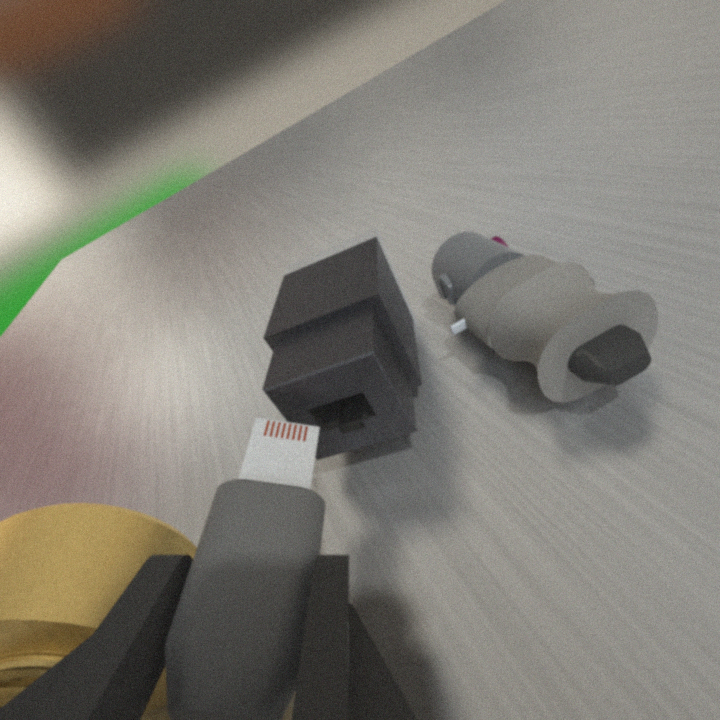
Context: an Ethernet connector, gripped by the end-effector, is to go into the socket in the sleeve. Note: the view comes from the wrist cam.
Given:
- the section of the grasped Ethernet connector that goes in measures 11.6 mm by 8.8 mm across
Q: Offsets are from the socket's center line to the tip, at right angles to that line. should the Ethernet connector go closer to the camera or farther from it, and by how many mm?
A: closer to the camera, 2 mm
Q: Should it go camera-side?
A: Yes.
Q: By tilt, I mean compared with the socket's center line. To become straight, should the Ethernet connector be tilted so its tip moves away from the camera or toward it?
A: It should be tilted so its tip moves away from the camera.
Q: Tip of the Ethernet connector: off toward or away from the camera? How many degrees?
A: Toward, 4°
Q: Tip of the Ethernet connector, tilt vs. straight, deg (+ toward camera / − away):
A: 4°
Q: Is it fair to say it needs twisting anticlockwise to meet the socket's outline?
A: Yes
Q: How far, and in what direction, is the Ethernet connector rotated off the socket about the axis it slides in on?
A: 34 degrees clockwise
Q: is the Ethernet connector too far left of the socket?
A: yes
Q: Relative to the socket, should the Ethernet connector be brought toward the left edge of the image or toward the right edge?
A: It should be brought toward the right edge.
